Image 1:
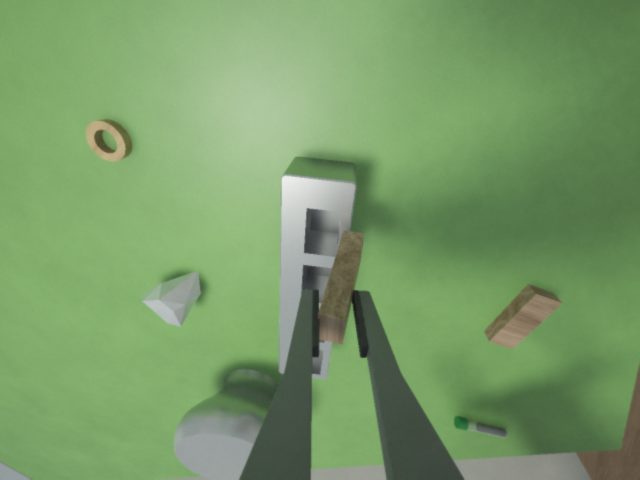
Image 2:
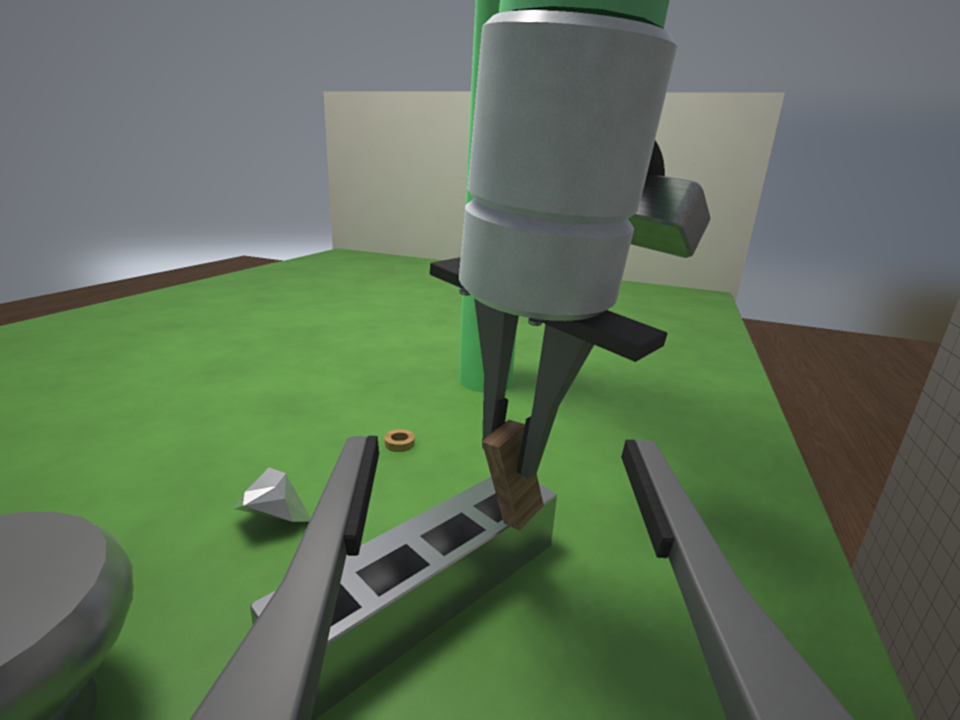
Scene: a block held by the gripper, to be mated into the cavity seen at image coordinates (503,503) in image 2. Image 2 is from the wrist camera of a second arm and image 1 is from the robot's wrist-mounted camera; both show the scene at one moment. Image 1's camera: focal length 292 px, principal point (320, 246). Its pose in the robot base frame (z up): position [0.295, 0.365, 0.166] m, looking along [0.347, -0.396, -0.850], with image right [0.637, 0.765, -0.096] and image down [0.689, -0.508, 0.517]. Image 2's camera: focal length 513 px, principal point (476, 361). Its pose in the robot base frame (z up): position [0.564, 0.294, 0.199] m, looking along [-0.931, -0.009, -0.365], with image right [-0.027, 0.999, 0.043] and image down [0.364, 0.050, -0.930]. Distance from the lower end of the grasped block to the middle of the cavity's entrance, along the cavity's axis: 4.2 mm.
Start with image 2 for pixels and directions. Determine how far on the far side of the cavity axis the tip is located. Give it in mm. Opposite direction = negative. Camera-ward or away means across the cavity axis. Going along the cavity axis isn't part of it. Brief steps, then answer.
Image 2: tip at (524, 514), cavity at (503, 503)
Image 1: tip at (352, 246), cavity at (321, 233)
Let g be the gap along the axis, d the offset away from image 2's camera, and s the offset to the right in image 2
s ≈ 10.9 mm
In image 2 it looks -4.2 mm out along the axis: 0.8 g + 0.6 d - 0.01 s = -4.2
In image 1 it looks 3.3 mm out along the axis: 0.49 g - 0.63 d - 0.61 s = 3.3
Solving: g = 4.3 mm, d = -12.5 mm
Final answer: -12.5
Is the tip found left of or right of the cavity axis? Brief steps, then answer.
Tip at (524, 514), cavity at (503, 503)
Gap along the axis ≈ 4.2 mm
Pushed straight in, it lands at (523, 521)
Its miss has a component of 21.7 px right
Scale that way ≈ 1.99 px/mm
Offset = 21.7 / 1.99 = 10.9 mm
Final answer: right
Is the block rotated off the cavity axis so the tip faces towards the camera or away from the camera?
away
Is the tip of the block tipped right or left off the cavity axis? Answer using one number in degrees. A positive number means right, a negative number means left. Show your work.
Tip at (524, 514)
30 mm back along its center line: (512, 465)
If it were straight, that would be at (529, 461)
The difference has a component of 16.7 px left
At about 2.15 px/mm, that's 16.7 / 2.15 = 7.8 mm
Its tail end leans asin(7.8 / 30) = 15° that way, so its tip points right
Final answer: 15
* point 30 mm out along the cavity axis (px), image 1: (315, 267)
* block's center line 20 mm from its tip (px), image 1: (344, 275)
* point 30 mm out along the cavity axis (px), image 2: (506, 453)
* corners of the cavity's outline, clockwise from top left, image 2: (472, 505), (508, 485), (532, 501), (497, 523)
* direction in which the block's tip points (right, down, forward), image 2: [0.23, 0.88, 0.42]
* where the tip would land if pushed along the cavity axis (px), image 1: (352, 241)
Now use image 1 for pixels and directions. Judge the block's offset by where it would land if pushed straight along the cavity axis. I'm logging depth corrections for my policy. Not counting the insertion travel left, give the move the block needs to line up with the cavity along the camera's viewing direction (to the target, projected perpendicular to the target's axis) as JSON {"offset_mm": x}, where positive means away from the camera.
{"offset_mm": -3.2}
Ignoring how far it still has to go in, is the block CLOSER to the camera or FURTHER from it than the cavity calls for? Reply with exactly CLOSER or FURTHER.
FURTHER
